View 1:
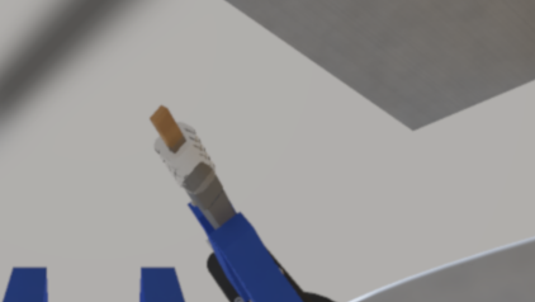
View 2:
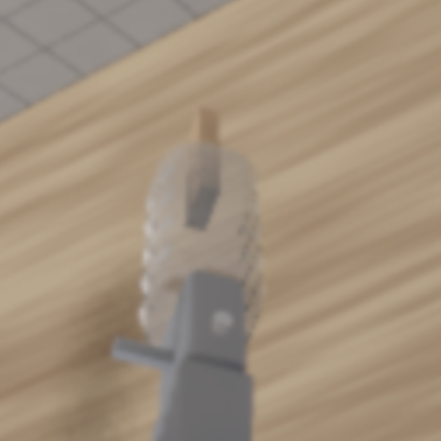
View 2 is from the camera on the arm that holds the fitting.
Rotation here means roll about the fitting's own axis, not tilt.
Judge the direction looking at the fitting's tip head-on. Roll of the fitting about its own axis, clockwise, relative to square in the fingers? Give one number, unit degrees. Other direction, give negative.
-17.2

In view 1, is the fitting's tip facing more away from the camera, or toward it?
toward

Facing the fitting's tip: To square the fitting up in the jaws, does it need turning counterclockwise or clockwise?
clockwise

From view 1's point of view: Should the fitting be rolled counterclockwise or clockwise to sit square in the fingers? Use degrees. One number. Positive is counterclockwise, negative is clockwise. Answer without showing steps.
-17.2

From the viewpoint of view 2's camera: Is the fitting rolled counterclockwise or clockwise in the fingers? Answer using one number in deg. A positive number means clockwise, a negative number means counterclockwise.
17.2
